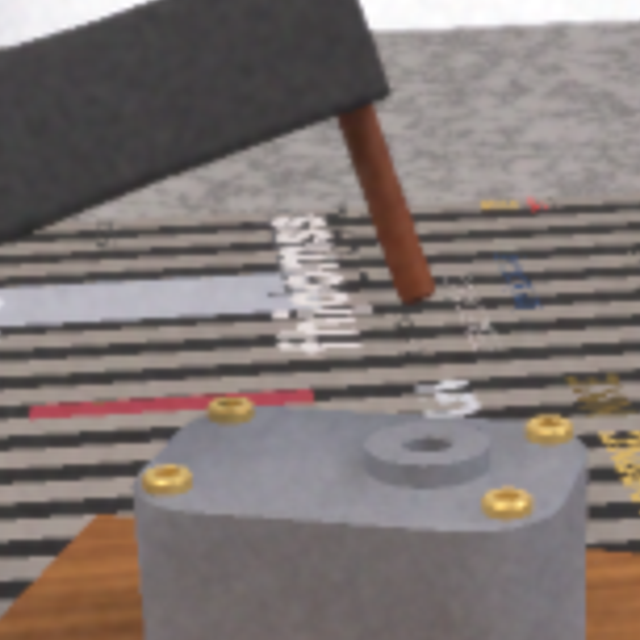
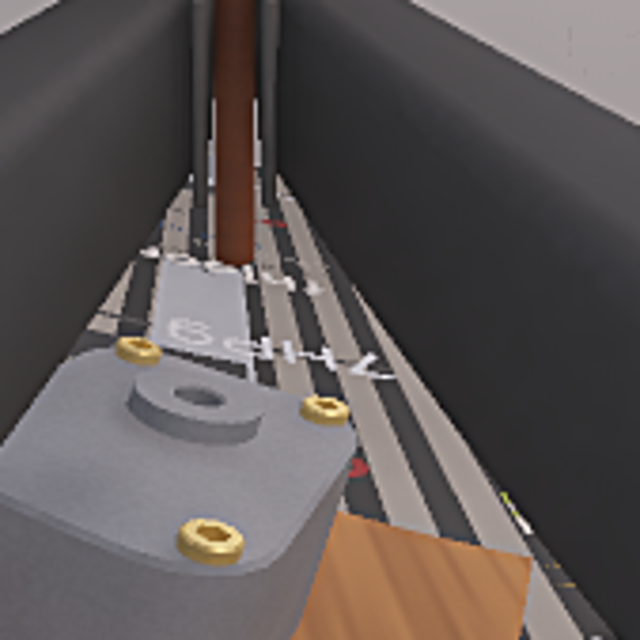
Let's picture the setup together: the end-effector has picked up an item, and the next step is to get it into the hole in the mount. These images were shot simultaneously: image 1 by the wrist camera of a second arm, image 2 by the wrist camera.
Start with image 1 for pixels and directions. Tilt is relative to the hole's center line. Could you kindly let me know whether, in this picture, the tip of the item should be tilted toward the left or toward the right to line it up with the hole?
The tip should be tilted toward the left.
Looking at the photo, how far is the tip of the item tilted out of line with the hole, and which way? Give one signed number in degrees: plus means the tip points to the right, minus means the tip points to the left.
18.0°
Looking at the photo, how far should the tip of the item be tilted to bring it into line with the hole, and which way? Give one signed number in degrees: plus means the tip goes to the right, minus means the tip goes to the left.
-18.0°
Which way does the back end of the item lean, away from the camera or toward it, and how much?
Away from the camera, 11.9 degrees.
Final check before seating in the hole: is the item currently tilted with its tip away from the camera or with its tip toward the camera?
It is tilted with its tip 11.9° toward the camera.
